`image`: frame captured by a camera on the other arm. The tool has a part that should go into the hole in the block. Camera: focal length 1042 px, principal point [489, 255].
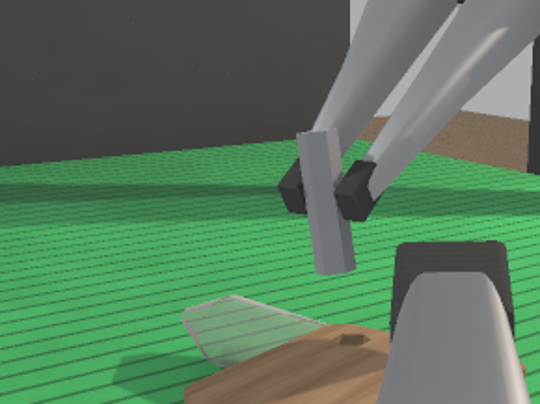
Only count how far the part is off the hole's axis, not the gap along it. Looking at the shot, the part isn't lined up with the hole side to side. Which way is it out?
Left
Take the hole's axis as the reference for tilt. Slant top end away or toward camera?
toward
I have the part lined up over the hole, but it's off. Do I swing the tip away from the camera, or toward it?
Away from the camera.
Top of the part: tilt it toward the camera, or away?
Toward
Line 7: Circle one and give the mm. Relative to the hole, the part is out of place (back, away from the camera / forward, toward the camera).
Forward, toward the camera, 3.6 mm
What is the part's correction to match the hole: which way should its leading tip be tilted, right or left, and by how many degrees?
Left, 8 degrees
